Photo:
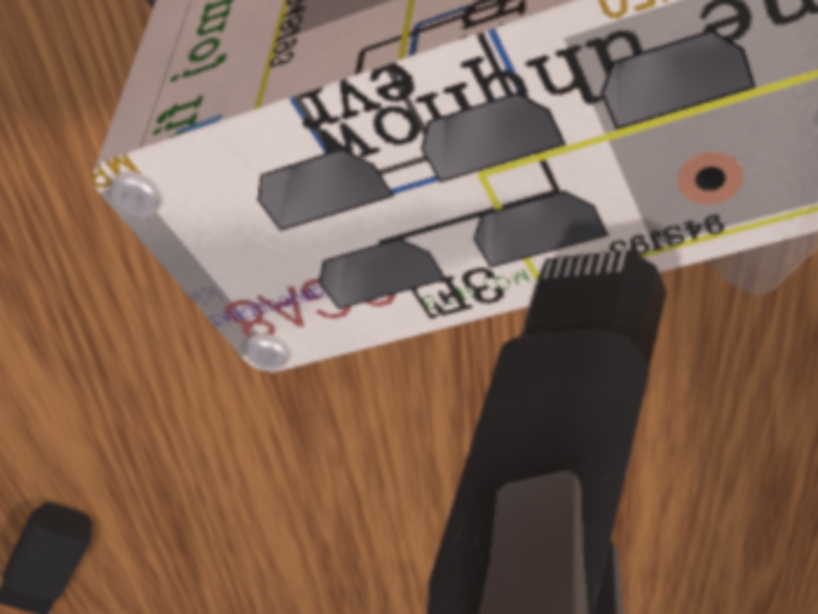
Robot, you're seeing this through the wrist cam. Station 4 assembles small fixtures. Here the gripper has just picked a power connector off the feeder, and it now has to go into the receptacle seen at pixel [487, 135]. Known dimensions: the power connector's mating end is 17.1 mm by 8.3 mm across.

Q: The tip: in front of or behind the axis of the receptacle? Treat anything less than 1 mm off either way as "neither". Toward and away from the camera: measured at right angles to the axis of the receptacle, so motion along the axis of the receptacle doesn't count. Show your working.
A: Tip at (597, 274), receptacle at (487, 135)
Gap along the axis ≈ 12.9 mm
Pushed straight in, it lands at (599, 208)
Its miss has a component of 64.4 px away from the viewer
Scale that way ≈ 5.94 px/mm
Offset = 64.4 / 5.94 = 10.8 mm
So: behind
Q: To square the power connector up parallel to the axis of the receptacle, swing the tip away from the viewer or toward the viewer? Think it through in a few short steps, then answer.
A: If it were straight, the power connector would be seen about 44° from end-on
It's seen about 48° from end-on
Its back end leans 48 - 44 = 4° away from the viewer, so its tip points toward the viewer
So: away
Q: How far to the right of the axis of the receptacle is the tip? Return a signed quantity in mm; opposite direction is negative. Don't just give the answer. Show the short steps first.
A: Tip at (597, 274), receptacle at (487, 135)
Gap along the axis ≈ 12.9 mm
Pushed straight in, it lands at (599, 208)
Its miss has a component of 116.7 px to the right
Scale that way ≈ 7.4 px/mm
Offset = 116.7 / 7.4 = 15.8 mm
So: 15.8
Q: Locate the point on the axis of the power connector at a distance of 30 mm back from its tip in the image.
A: (548, 456)
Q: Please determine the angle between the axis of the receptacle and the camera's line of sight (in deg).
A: 38°
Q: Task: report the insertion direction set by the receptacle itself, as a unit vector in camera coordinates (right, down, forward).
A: [0.04, -0.83, 0.56]
